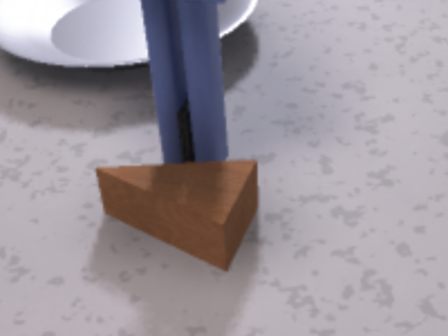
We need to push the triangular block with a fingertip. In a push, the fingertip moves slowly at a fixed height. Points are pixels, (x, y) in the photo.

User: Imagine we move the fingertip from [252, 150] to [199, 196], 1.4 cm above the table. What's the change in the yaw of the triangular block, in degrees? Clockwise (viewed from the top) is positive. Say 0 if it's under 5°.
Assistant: 18
